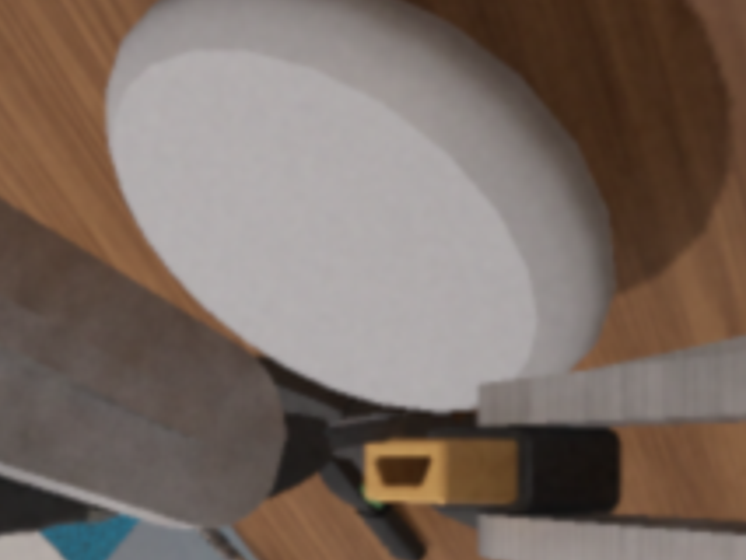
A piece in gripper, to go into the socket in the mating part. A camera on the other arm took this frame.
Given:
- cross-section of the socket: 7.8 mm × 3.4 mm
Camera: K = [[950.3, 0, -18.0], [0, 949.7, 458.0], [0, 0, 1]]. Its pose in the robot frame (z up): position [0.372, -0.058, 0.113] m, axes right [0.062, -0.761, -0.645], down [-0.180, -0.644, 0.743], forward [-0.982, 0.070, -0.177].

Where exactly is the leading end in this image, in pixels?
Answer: (388,426)
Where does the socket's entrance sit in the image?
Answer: (401,470)
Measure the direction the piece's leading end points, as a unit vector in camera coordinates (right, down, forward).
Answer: [0.96, -0.16, 0.25]
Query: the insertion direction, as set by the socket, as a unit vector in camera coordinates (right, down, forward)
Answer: [0.93, 0.00, 0.36]
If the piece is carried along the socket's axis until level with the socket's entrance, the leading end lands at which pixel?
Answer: (403,426)
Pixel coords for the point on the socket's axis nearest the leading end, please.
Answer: (386,470)
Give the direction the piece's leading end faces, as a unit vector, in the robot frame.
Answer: [-0.15, -0.61, -0.78]
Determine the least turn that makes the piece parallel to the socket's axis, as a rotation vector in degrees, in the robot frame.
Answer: [-8, 7, -4]
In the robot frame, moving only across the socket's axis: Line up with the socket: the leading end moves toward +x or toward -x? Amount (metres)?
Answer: 0.0011 m -x
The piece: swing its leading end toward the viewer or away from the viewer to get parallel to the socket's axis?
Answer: away
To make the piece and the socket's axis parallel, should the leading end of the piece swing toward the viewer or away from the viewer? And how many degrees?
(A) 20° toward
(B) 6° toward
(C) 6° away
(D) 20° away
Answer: C
